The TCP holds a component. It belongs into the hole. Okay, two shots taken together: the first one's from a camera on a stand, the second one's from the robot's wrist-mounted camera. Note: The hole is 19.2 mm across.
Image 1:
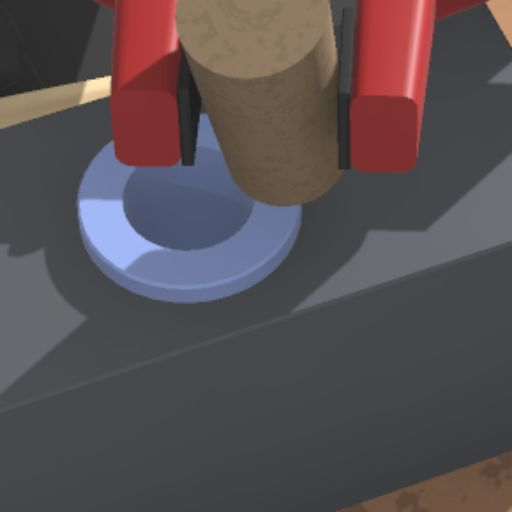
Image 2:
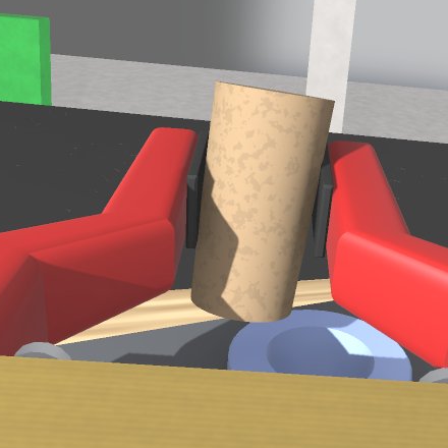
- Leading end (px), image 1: (287, 152)
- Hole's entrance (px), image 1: (188, 197)
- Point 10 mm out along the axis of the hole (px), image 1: (184, 152)
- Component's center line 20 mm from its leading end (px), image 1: (268, 77)
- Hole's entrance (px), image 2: (320, 355)
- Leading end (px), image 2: (241, 302)
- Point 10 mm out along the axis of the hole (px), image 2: (325, 305)
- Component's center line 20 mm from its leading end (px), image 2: (259, 188)
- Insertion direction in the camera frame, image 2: [-0.08, 0.95, 0.30]
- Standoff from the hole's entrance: 9.8 mm
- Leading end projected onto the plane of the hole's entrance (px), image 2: (237, 352)
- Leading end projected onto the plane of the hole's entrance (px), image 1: (289, 196)

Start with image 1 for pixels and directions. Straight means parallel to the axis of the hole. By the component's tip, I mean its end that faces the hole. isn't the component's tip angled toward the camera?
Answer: no

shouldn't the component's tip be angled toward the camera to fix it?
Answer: yes

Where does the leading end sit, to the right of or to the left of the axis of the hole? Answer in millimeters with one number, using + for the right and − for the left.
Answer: 14.4

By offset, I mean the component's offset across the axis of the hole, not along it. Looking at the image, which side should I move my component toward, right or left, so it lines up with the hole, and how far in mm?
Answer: Left, 14.4 mm

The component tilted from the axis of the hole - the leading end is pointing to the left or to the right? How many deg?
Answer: 6 degrees right

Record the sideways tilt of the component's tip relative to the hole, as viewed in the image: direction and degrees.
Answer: Right, 6°
